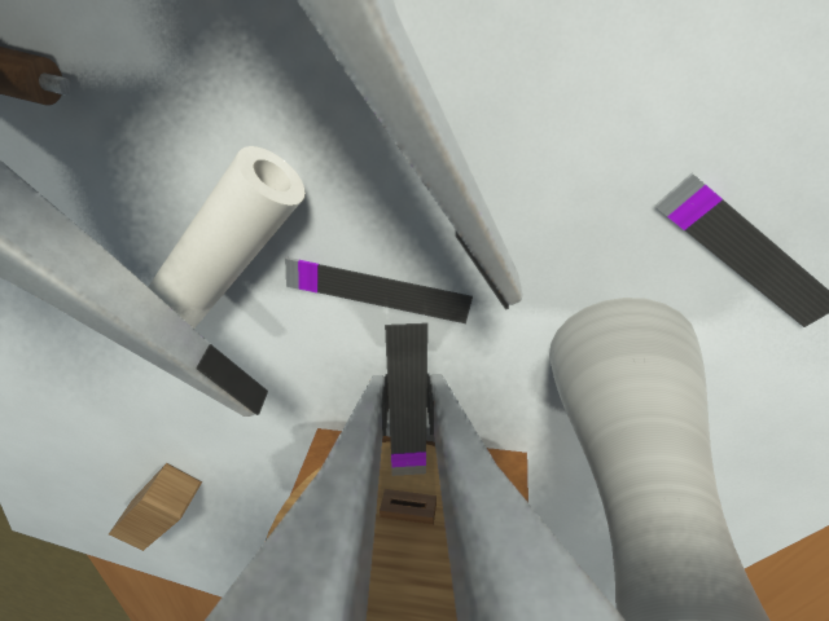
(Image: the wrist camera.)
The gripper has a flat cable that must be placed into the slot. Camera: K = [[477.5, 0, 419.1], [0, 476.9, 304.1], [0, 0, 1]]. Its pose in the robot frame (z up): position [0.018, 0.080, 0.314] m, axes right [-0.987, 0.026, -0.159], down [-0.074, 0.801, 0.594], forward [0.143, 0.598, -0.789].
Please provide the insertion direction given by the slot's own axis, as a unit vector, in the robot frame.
[0.00, 1.00, 0.00]

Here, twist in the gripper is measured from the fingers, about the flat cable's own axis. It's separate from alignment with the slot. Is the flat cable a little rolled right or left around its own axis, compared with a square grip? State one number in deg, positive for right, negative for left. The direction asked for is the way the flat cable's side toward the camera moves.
2

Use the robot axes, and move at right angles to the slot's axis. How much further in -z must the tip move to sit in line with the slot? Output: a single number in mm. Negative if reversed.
-4

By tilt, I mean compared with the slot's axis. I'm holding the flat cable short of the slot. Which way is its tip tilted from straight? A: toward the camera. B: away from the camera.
A

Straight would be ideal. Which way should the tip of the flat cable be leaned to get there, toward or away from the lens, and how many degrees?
Away from the lens, 3°

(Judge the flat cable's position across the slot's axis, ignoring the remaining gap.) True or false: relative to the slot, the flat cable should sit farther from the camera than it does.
False

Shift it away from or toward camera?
Toward

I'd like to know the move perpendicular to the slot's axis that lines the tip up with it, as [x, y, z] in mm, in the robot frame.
[-0.2, 0.0, 4.4]

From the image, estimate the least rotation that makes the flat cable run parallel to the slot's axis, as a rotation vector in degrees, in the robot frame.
[-3, 0, 1]

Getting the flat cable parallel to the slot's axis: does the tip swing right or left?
right

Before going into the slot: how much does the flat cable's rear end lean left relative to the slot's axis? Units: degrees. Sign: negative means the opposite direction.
-2

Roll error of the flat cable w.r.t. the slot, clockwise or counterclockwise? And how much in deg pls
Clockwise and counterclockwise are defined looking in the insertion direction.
counterclockwise, 13°

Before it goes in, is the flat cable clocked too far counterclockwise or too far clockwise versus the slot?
counterclockwise
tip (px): (409, 473)
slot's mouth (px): (408, 502)
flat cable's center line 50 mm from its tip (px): (406, 346)
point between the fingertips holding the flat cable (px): (407, 387)
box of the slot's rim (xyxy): [390, 498, 425, 507]
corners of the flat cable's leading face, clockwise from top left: (392, 472), (425, 470), (426, 473), (392, 475)
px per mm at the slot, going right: 3.2
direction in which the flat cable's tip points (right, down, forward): [0.00, 0.83, 0.56]
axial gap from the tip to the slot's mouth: 9 mm
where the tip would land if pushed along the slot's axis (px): (410, 490)
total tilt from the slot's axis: 3°
